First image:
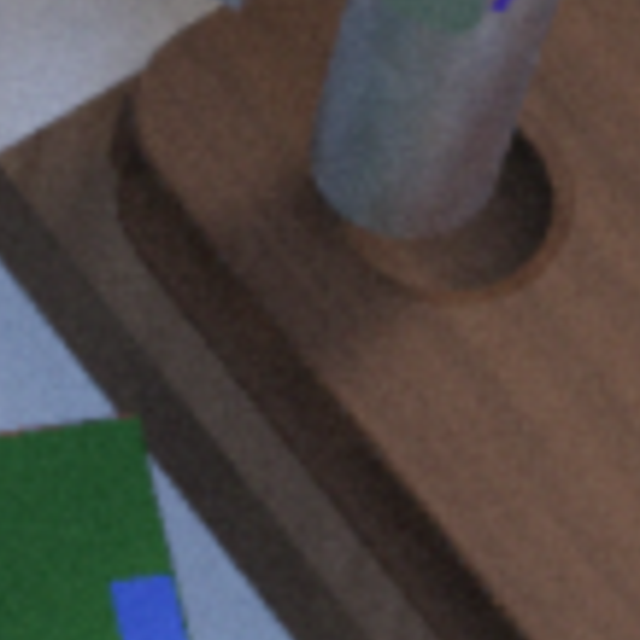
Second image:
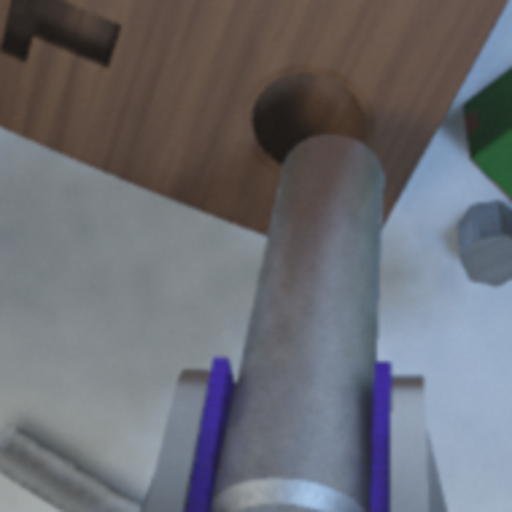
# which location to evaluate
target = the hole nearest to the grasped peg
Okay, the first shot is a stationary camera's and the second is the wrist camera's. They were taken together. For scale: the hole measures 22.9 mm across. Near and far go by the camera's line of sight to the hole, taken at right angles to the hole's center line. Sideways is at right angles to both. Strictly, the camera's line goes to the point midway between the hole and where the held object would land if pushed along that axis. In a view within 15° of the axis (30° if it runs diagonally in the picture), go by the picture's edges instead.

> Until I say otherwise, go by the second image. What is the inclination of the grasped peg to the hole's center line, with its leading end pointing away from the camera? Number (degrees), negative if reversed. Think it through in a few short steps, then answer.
If it were straight, the grasped peg would be seen about 34° from end-on
It's seen about 34° from end-on
Its tail end leans 34 - 34 = 0°
=> 0
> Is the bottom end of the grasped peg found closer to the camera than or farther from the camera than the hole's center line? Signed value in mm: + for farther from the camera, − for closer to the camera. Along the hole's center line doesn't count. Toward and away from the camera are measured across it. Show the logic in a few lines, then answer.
The second image: leading end at (333, 172), hole at (307, 126)
The first image: leading end at (400, 164), hole at (443, 188)
Let g be the gap along the axis, d the offset away from the second image's camera, and s the offset to the right in the second image
s ≈ 6.2 mm
In the second image it looks 7.5 mm out along the axis: 0.51 g + 0.86 d - 0.03 s = 7.5
In the first image it looks -4.8 mm across the axis (right is positive): -0.92 d - 0.38 s = -4.8
Solving: g = 10.6 mm, d = 2.7 mm
=> 2.7
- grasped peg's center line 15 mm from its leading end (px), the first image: (422, 93)
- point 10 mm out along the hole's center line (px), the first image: (458, 143)
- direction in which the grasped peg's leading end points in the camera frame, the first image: [-0.01, 0.50, 0.86]
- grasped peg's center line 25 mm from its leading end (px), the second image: (322, 256)
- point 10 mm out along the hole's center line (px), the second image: (302, 153)
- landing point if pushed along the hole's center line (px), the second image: (337, 142)
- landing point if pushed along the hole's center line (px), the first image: (384, 212)
